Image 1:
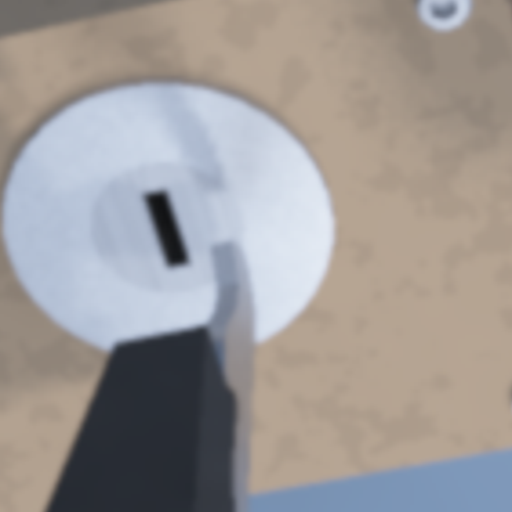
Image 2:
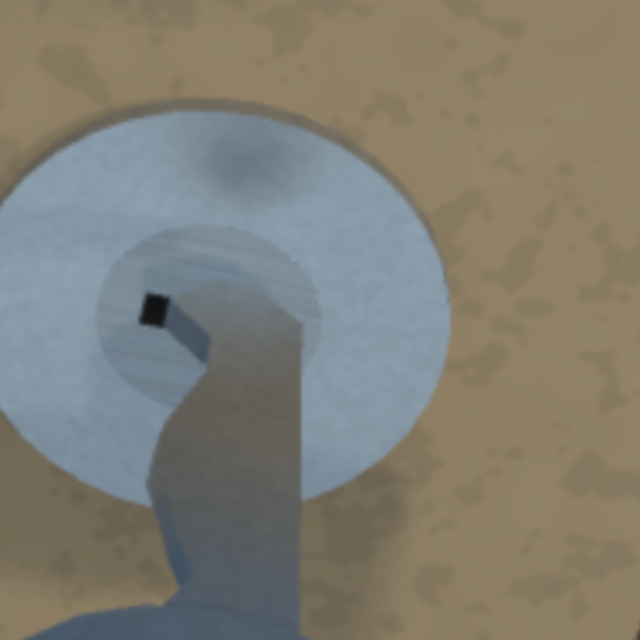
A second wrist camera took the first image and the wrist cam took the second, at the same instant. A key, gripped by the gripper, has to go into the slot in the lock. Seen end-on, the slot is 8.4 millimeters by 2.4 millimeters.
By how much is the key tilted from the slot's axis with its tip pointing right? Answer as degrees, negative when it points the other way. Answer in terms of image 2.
0
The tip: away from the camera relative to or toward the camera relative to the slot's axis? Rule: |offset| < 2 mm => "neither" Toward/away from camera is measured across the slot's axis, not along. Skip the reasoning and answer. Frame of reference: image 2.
Toward
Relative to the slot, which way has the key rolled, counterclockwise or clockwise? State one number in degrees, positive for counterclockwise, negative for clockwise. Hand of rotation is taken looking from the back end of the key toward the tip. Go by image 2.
1
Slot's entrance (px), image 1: (167, 229)
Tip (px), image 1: (234, 258)
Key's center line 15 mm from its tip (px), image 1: (227, 363)
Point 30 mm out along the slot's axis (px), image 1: (137, 441)
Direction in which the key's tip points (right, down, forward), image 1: [0.04, -0.46, 0.89]
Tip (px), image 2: (232, 296)
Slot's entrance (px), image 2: (208, 320)
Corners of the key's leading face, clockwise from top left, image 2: (215, 278), (255, 286), (249, 314), (209, 306)
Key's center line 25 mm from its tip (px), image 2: (218, 572)
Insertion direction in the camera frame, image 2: [0.05, -0.45, 0.89]
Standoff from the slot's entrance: 7 mm
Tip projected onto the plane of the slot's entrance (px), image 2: (236, 235)
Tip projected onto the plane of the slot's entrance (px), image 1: (237, 218)
